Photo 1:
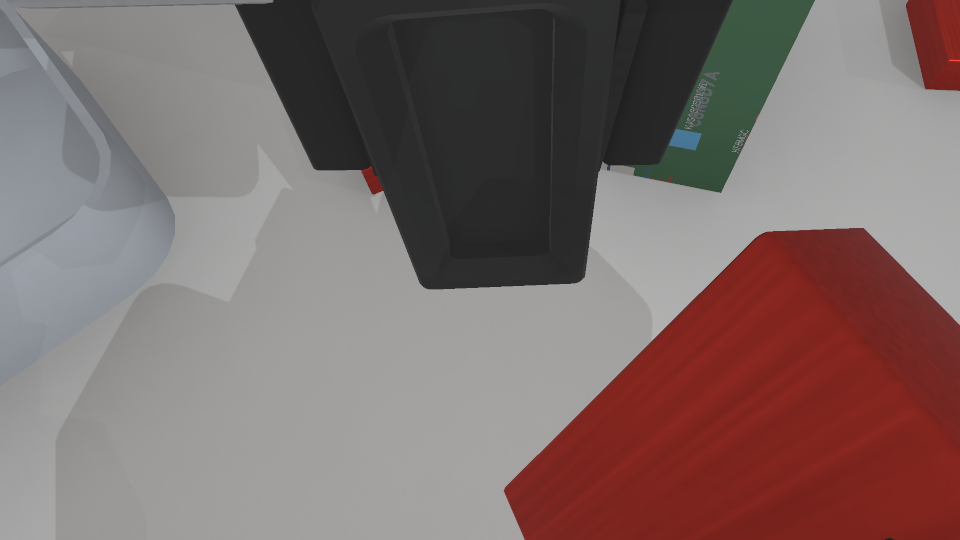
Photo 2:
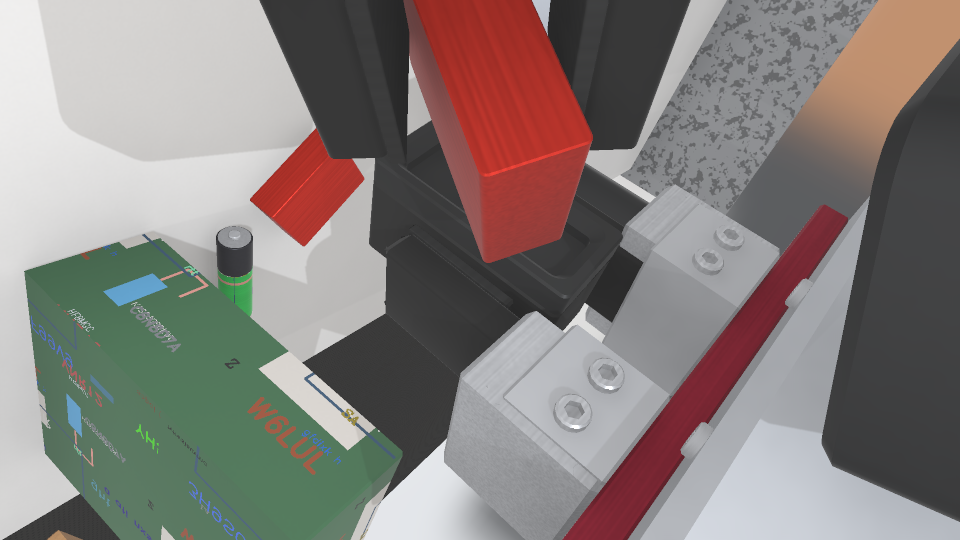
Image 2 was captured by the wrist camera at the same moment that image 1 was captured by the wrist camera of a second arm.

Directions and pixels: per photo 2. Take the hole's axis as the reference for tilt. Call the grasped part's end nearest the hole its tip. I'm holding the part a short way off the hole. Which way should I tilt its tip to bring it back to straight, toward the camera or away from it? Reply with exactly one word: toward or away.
toward
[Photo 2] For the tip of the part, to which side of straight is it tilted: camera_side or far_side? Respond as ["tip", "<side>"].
["tip", "far_side"]
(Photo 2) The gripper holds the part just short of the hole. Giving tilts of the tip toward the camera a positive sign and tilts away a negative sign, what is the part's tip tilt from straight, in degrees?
-22°
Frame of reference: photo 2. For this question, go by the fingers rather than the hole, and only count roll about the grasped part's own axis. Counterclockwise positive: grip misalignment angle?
+18°
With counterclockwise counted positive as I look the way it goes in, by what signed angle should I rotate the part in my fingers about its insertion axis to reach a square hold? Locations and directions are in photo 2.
-18°
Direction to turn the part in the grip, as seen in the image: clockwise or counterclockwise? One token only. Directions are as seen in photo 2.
clockwise
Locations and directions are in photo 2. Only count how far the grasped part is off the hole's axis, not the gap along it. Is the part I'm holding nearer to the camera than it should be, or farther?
It's nearer than it should be.
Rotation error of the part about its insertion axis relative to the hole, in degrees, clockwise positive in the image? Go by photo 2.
+31
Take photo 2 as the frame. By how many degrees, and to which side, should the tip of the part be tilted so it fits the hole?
7° to the left
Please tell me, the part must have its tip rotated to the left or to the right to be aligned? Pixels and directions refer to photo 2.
To the left.
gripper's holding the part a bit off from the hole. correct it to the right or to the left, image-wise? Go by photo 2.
to the right
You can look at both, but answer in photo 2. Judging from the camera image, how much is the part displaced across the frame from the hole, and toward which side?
4.6 mm toward the left
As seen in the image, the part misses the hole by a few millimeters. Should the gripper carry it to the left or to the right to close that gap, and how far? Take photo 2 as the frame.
To the right, 4.6 mm
